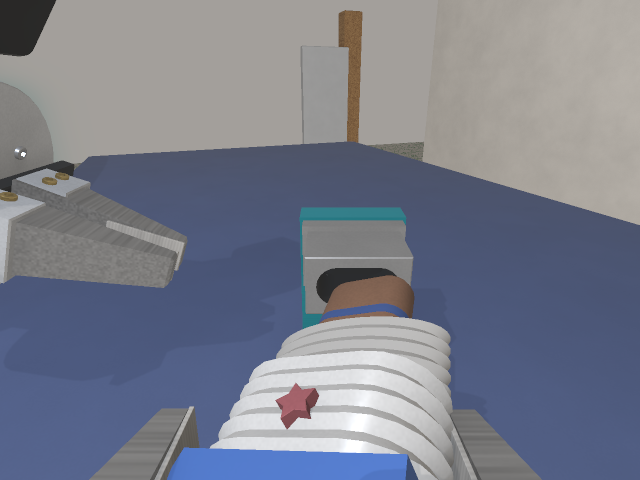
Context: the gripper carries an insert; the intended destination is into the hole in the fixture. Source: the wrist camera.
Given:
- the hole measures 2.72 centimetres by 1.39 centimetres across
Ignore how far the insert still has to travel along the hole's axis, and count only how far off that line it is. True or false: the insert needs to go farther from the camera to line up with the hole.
False
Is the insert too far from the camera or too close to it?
Too far from the camera, by 1.2 mm.
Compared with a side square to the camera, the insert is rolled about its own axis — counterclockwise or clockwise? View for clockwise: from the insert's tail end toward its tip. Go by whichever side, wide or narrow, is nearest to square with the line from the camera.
counterclockwise
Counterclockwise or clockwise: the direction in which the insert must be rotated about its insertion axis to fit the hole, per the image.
clockwise
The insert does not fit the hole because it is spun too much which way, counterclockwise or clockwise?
counterclockwise
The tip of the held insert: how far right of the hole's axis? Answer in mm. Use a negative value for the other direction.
3.8
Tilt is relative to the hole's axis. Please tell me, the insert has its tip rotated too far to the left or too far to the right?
Too far to the right.
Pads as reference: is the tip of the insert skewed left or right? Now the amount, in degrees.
right, 16°
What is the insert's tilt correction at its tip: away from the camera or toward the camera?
The tip needs 3° away from the camera.
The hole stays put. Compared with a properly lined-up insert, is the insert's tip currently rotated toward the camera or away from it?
The tip is rotated 3° toward the camera.
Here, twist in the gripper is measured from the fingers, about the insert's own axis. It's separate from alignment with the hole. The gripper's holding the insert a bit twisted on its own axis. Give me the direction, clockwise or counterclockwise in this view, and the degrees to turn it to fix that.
Clockwise, 22°
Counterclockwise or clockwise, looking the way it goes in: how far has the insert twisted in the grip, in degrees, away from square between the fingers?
counterclockwise, 22 degrees
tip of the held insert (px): [371, 295]
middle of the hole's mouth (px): [357, 287]
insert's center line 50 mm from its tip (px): [330, 443]
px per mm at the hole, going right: 3.1
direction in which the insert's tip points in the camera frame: [0.28, -0.47, 0.84]
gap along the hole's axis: 4.8 mm
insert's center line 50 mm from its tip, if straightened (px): [402, 431]
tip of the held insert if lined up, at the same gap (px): [359, 294]
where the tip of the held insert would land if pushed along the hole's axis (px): [370, 288]
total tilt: 17°
